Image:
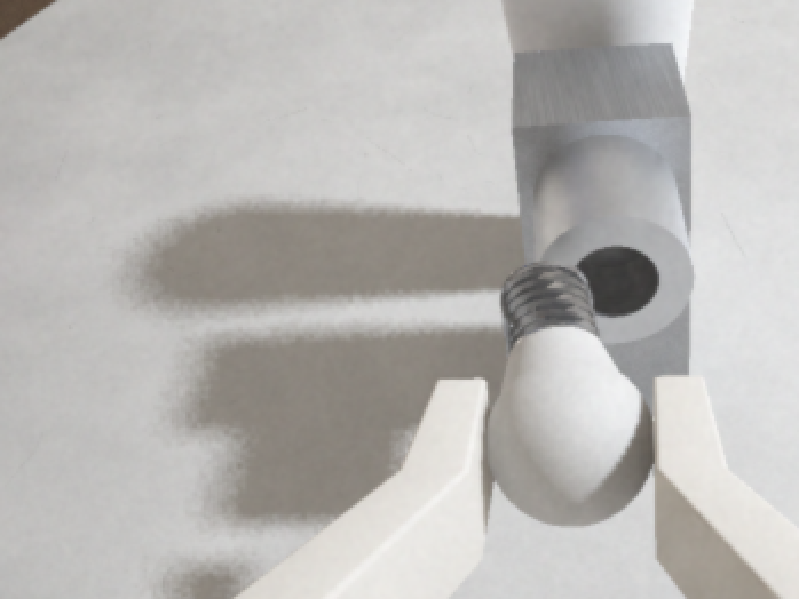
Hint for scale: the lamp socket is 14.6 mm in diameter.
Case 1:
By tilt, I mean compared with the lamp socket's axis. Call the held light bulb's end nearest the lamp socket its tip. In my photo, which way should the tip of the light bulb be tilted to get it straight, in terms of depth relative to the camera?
Away from the camera
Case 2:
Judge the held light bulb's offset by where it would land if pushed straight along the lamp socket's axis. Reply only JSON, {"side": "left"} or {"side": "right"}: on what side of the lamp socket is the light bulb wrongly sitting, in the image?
{"side": "left"}
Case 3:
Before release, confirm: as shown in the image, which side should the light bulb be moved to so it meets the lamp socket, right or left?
Right
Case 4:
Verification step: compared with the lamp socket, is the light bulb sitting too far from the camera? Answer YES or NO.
NO
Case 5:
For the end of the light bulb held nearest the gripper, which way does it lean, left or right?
right
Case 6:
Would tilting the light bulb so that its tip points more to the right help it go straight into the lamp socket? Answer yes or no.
yes
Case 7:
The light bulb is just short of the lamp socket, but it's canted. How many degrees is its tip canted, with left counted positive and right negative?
+5°
